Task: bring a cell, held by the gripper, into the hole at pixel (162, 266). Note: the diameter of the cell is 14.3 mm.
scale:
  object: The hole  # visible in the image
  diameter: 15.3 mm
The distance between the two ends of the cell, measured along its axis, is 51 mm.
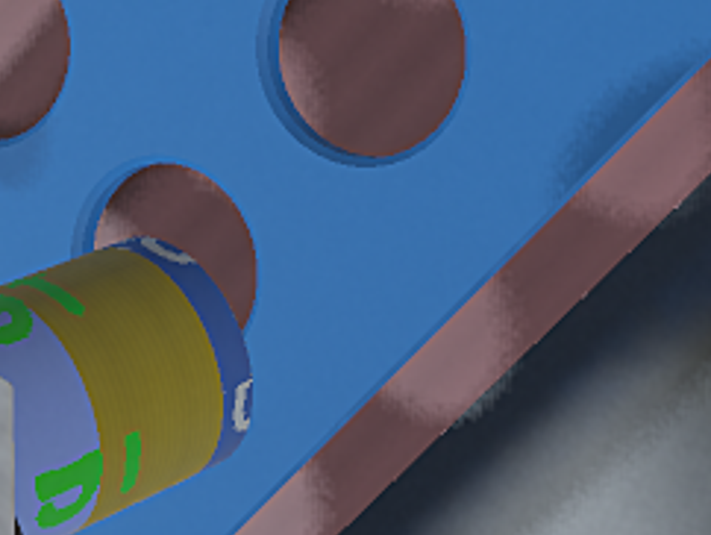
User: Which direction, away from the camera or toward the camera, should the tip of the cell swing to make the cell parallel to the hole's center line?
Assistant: away
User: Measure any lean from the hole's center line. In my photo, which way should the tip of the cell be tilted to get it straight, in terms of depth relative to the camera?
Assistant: Away from the camera
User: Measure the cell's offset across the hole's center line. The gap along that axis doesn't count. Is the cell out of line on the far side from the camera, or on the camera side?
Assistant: On the camera side, 13.3 mm.
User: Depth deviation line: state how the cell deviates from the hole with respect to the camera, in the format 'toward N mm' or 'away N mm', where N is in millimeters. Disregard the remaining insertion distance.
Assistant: toward 13.3 mm
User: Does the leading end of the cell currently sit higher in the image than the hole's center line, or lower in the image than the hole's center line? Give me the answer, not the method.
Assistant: lower
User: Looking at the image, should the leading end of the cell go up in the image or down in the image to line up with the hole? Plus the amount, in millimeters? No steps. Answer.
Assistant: up, 5.4 mm
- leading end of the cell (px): (171, 349)
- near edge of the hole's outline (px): (249, 246)
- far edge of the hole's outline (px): (80, 284)
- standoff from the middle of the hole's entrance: 22.7 mm
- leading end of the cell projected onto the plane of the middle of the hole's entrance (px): (337, 307)
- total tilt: 20 degrees
